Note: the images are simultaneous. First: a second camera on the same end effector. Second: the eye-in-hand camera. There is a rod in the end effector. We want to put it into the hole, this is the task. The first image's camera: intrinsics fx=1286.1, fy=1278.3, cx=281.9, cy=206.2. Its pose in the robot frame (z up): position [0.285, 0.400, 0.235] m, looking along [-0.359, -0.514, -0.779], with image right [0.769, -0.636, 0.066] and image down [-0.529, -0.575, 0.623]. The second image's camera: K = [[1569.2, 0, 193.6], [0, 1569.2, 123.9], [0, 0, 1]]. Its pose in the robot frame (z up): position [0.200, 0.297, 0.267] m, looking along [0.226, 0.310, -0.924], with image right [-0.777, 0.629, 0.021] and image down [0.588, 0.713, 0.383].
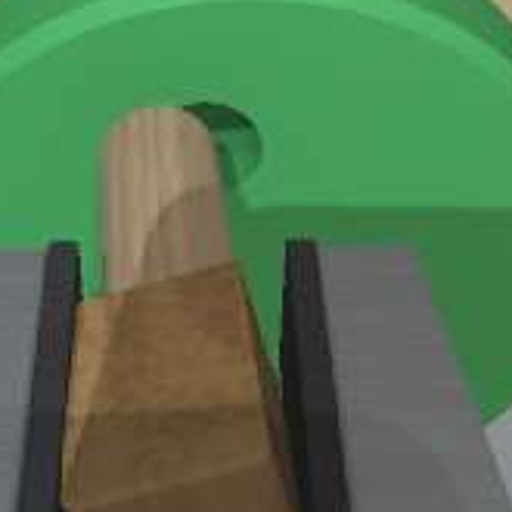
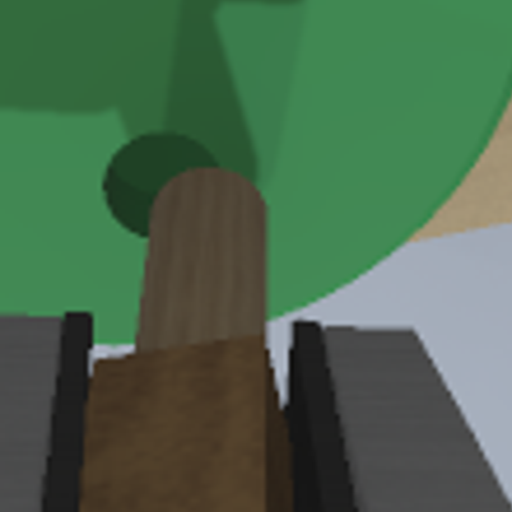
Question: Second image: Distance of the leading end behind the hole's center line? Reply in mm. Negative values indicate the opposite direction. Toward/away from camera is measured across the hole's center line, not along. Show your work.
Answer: The second image: leading end at [209, 218], hole at [162, 186]
The first image: leading end at [158, 156], hole at [204, 149]
Let g be the gap along the axis, d the offset away from the second image's camera, and s the offset to the right in the second image
s ≈ 4.2 mm
In the second image it looks 2.9 mm out along the axis: 0.42 g + 0.91 d - 0.03 s = 2.9
In the first image it looks 0.5 mm out along the axis: 0.59 g - 0.81 d + 0.04 s = 0.5
Solving: g = 3.1 mm, d = 1.9 mm
So: +1.9
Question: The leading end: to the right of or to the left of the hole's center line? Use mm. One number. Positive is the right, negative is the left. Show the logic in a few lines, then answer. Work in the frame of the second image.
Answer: Leading end at [209, 218], hole at [162, 186]
Gap along the axis ≈ 3.1 mm
Pushed straight in, it lands at [208, 203]
Its miss has a component of 45.3 px to the right
Scale that way ≈ 10.82 px/mm
Offset = 45.3 / 10.82 = 4.2 mm
So: +4.2
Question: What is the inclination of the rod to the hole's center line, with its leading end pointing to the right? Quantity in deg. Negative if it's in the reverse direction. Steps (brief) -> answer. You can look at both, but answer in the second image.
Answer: Leading end at [209, 218]
30 mm back along its center line: [196, 430]
If it were straight, that would be at [222, 397]
The difference has a component of 26.5 px to the left
At about 13.59 px/mm, that's 26.5 / 13.59 = 1.9 mm
Its back end leans asin(1.9 / 30) = 4° that way, so its leading end points to the right
So: +4
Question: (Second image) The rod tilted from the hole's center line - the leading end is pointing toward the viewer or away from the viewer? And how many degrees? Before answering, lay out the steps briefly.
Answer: If it were straight, the rod would be seen about 26° from end-on
It's seen about 32° from end-on
Its back end leans 32 - 26 = 6° away from the viewer, so its leading end points toward the viewer
So: toward, 6 degrees
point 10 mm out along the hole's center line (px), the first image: [206, 215]
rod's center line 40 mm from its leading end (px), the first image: [186, 459]
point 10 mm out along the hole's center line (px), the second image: [163, 235]
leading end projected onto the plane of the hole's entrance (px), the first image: [159, 137]
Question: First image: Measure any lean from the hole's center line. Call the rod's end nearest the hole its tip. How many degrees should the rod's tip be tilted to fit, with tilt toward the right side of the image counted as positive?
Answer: 3°
